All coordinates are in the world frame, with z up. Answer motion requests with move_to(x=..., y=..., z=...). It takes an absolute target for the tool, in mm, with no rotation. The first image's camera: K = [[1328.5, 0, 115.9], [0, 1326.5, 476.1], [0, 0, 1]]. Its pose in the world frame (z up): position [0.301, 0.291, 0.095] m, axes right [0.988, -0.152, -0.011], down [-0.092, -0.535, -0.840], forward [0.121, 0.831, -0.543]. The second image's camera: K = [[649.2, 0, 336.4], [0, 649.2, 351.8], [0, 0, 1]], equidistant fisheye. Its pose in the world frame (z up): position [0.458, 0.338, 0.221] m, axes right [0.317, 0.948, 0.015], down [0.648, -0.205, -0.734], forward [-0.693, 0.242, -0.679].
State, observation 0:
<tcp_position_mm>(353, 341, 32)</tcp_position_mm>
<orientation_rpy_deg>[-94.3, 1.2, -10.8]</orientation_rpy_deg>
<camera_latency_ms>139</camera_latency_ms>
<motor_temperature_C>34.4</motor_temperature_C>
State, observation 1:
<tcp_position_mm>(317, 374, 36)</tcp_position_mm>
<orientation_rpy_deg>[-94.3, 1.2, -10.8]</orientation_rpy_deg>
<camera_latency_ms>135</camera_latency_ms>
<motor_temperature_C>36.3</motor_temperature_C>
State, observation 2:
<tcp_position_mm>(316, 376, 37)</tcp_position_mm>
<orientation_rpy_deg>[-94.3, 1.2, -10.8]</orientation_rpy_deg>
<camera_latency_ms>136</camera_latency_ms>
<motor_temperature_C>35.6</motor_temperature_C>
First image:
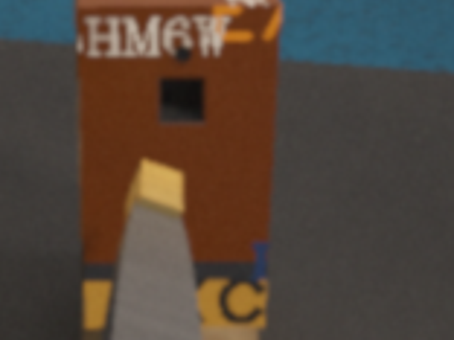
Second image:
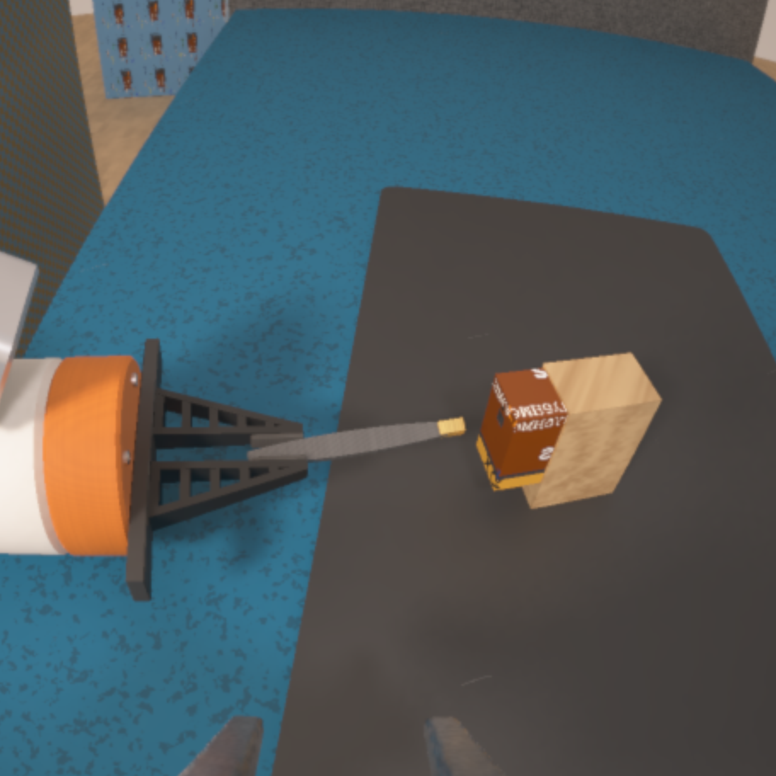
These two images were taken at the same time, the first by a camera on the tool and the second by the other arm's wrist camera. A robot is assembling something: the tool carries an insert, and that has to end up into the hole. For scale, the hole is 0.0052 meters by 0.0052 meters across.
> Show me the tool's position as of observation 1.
(317, 374, 36)
